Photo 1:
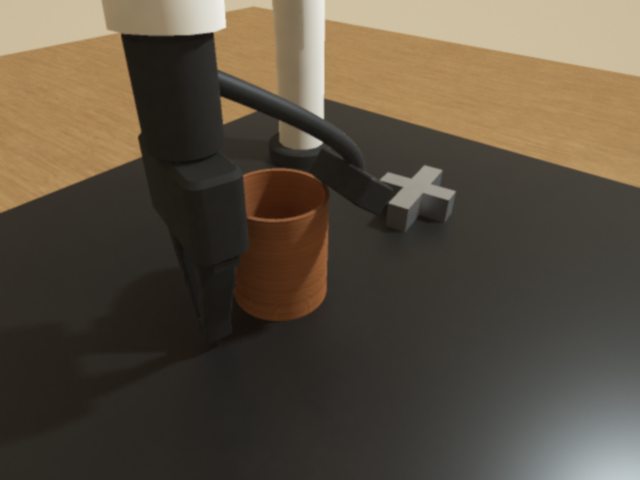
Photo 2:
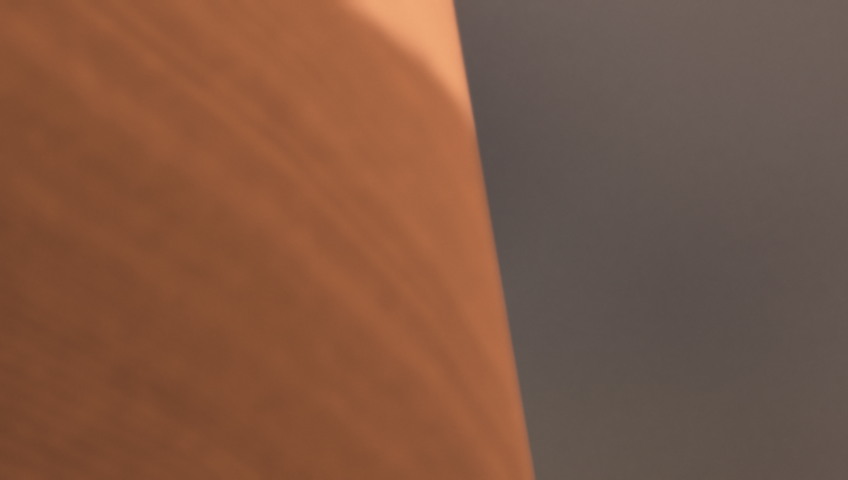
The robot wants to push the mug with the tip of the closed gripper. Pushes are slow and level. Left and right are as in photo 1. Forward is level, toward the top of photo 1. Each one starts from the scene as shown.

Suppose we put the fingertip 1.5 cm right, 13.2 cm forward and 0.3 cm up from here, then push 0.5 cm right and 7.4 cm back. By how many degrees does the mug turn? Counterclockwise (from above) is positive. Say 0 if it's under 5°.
29

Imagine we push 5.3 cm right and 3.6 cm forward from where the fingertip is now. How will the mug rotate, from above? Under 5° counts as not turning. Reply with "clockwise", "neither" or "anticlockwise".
anticlockwise

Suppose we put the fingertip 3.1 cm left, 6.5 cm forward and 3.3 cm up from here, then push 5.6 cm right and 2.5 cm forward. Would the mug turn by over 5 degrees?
Yes
